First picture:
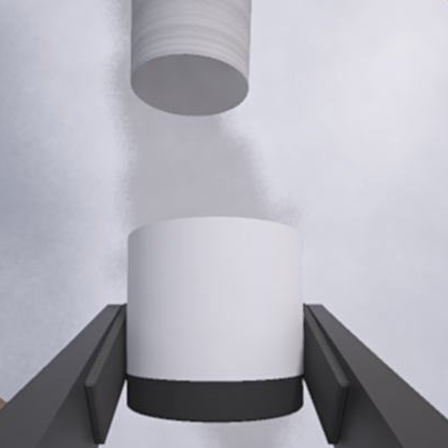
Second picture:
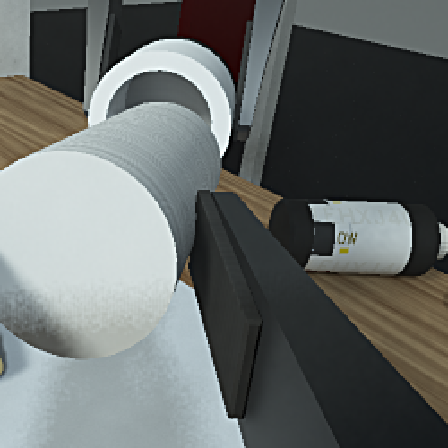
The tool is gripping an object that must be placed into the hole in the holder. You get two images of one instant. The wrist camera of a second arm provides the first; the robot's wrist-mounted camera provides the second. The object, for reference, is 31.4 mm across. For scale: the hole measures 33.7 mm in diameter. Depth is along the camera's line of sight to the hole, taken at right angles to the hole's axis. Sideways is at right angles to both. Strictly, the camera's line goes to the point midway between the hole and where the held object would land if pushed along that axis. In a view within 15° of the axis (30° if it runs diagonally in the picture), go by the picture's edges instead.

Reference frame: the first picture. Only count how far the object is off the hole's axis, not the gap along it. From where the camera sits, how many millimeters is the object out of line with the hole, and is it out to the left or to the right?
6.6 mm, to the left

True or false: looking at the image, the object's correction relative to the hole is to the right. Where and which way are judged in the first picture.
True

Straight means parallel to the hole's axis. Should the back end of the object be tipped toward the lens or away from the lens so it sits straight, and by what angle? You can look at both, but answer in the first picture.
Away from the lens, 6°

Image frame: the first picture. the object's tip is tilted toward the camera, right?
no

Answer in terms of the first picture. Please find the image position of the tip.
x=190, y=89

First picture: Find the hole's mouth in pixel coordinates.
x=214, y=242

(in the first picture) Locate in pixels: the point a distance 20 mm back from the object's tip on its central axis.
x=192, y=10

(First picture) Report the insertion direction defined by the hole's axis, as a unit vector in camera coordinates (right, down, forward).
[0.00, 1.00, -0.03]

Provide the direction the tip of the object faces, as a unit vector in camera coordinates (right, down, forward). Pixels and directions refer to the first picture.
[-0.03, 1.00, 0.07]

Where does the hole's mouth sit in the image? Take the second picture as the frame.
x=157, y=124

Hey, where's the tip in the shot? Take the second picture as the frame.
x=158, y=164

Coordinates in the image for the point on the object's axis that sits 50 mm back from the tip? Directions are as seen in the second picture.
x=110, y=214

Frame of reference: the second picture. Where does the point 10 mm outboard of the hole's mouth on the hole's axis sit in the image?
x=152, y=132

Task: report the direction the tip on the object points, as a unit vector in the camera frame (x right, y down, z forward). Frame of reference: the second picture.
[0.29, -0.28, 0.92]

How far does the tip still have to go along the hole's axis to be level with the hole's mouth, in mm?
41.1 mm

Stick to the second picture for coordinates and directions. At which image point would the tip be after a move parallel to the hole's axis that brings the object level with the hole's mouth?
x=178, y=127

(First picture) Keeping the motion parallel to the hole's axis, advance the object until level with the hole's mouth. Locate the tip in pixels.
x=189, y=242

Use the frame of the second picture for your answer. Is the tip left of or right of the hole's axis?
Right

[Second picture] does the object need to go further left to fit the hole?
yes
